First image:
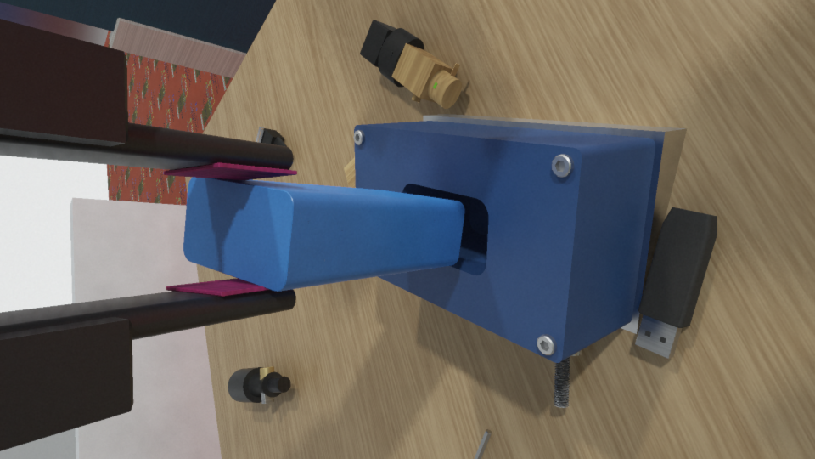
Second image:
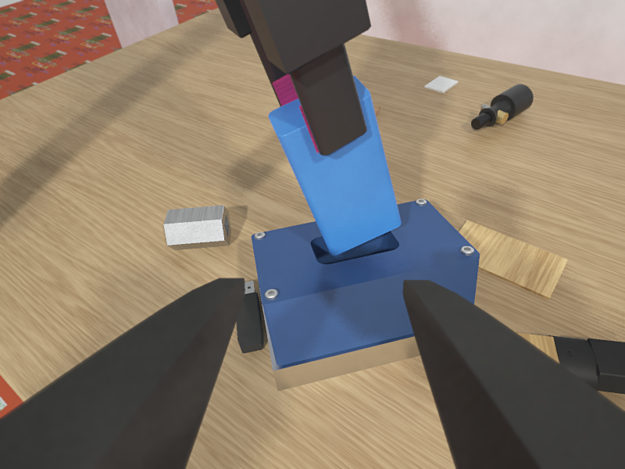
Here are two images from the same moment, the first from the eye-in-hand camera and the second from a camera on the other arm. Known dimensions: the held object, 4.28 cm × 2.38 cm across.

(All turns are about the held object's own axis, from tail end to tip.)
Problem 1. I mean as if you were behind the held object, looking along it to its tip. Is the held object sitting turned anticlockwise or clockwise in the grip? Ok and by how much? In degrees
Clockwise, 10 degrees
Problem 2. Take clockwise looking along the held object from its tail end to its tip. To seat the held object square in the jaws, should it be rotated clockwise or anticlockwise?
Anticlockwise
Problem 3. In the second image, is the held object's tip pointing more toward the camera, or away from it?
Away
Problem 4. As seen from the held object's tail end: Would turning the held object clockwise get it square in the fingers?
No
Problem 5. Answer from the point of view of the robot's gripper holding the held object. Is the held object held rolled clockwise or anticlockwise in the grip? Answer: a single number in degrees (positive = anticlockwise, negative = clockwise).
-10
